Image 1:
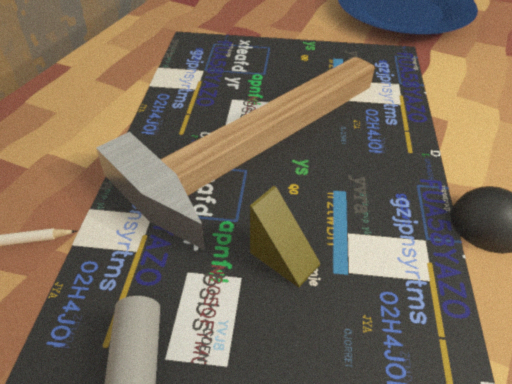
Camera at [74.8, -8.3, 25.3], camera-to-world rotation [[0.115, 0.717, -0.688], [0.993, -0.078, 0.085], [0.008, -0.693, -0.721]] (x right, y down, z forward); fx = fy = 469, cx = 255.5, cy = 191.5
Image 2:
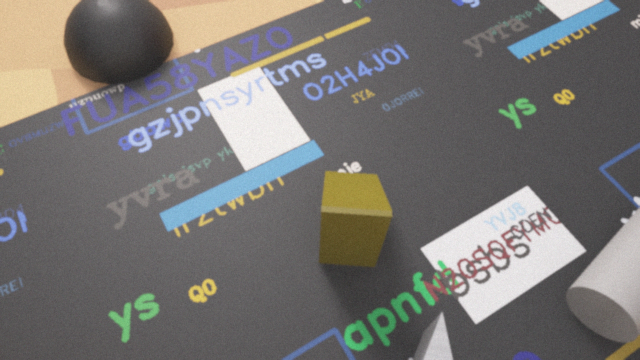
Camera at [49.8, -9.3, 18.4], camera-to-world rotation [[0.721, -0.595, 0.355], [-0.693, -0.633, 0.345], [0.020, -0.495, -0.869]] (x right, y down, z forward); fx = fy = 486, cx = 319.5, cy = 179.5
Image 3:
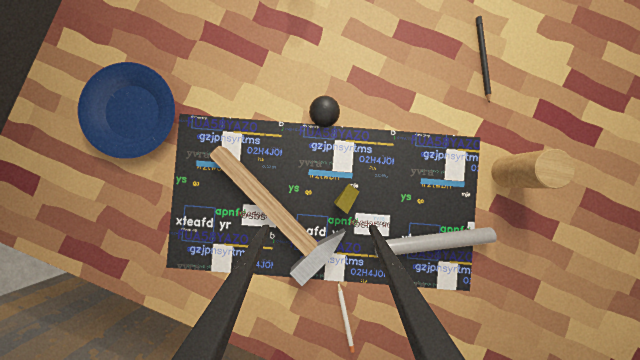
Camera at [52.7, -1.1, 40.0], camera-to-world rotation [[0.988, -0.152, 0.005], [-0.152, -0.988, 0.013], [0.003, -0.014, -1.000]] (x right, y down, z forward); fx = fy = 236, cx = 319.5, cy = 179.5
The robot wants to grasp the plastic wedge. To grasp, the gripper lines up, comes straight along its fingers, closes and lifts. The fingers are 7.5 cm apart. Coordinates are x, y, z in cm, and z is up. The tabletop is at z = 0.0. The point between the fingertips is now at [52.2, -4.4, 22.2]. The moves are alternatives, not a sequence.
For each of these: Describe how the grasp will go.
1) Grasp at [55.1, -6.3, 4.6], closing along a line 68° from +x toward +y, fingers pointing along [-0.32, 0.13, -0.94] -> It slips out as the fingers close.
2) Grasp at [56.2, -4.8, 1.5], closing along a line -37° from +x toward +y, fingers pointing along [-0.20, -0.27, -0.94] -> It's held firmly, and lifts cleanly.
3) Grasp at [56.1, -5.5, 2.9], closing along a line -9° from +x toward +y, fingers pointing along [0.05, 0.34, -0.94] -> It slips out as the fingers close.
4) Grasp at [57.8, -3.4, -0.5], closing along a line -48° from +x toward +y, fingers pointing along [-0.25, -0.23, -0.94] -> A finger hits the table on the way in.
